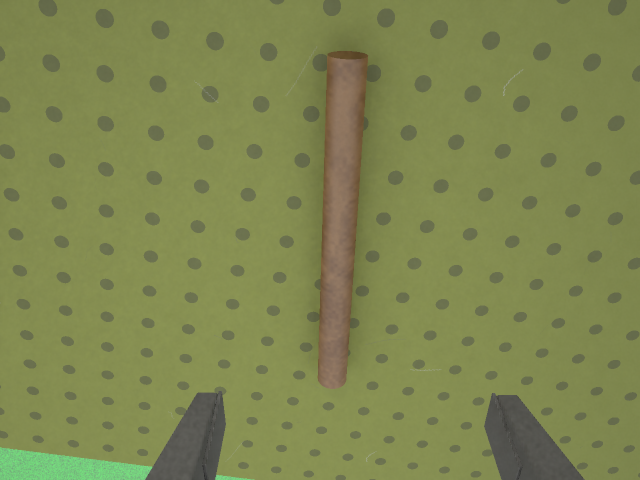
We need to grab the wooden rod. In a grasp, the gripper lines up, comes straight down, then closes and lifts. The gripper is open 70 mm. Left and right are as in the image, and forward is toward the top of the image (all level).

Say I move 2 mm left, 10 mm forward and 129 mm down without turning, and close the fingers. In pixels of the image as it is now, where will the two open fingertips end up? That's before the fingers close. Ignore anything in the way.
(262, 177) and (412, 178)

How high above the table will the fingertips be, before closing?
9 mm

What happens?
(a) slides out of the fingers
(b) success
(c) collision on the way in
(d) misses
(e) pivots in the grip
b

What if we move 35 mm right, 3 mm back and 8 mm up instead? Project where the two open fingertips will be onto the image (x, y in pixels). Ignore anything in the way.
(358, 441) and (633, 443)

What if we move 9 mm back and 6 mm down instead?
(230, 412) and (476, 413)

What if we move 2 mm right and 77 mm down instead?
(261, 254) and (440, 256)

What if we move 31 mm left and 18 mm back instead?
(119, 452) and (366, 453)

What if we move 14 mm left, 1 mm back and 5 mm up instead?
(167, 423) and (438, 425)

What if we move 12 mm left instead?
(177, 407) and (441, 409)
